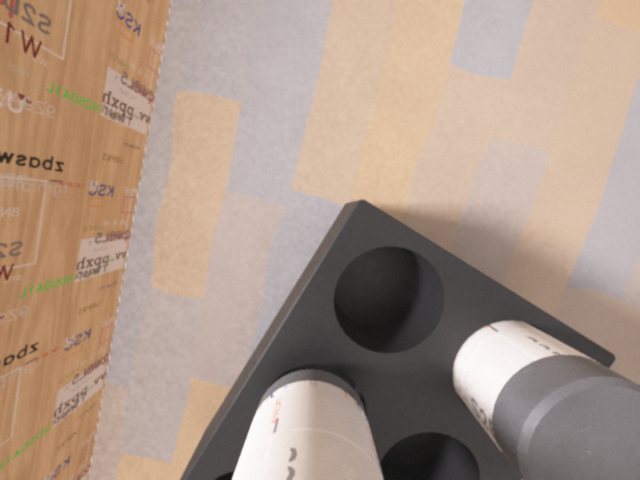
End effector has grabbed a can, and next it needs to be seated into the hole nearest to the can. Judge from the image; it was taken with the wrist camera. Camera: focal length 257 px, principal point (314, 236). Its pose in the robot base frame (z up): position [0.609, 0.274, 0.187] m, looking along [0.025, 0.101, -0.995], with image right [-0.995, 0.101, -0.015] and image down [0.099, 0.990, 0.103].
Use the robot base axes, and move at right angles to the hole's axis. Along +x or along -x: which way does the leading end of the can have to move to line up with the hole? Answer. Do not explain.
-x
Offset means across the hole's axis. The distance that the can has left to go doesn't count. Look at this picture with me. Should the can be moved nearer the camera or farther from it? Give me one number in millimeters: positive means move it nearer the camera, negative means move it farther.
-4 mm
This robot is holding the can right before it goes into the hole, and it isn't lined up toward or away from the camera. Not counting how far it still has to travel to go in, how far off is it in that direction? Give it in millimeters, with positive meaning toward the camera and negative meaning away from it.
+4 mm
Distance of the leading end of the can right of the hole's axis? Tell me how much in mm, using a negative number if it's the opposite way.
-1
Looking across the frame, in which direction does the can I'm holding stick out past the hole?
To the left.
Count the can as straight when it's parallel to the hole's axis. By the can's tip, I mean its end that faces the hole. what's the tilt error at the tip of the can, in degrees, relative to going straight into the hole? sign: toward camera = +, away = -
-6.0°
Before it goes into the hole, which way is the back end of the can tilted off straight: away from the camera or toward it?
The back end is tilted 6.0° toward the camera.
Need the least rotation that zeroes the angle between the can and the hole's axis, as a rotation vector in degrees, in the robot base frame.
[-6, 1, 0]
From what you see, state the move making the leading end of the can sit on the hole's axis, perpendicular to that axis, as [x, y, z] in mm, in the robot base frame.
[-0.9, 4.4, 0.0]
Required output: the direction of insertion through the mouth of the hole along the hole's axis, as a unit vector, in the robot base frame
[0.00, 0.00, -1.00]
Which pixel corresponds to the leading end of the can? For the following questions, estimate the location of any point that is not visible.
(311, 422)
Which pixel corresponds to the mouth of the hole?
(314, 413)
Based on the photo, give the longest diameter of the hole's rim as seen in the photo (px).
105 px
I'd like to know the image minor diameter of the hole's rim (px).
96 px
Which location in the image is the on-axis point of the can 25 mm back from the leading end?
(309, 468)
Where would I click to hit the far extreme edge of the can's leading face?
(309, 473)
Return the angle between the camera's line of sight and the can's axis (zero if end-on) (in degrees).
35.8°
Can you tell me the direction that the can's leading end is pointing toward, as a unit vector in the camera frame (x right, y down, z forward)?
[0.01, 0.00, 1.00]
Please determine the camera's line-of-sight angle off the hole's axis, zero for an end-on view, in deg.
40.5°
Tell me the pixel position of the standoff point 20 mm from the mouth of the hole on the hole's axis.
(313, 448)
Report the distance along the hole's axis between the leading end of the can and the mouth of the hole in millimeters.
11 mm
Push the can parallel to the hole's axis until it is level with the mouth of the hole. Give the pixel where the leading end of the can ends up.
(311, 406)
